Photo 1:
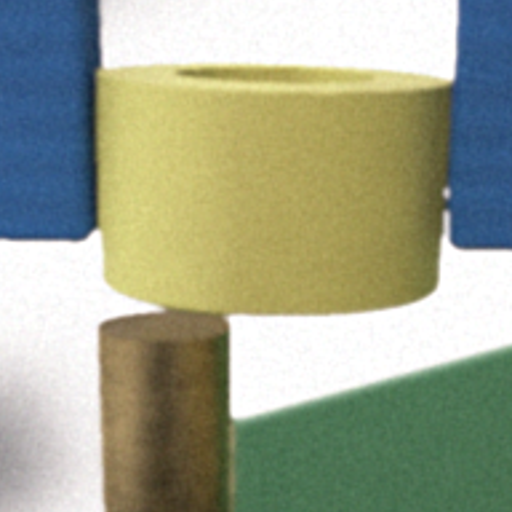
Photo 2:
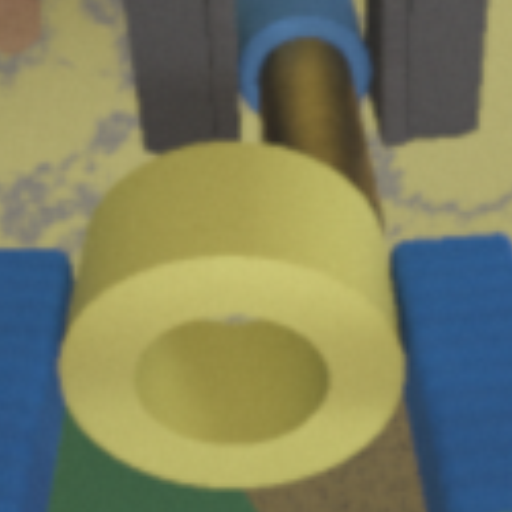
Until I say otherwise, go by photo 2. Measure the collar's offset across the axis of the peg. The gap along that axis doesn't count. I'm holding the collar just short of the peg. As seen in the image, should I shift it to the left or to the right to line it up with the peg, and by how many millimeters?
To the right, 6.9 mm
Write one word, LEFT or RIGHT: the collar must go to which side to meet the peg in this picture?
RIGHT
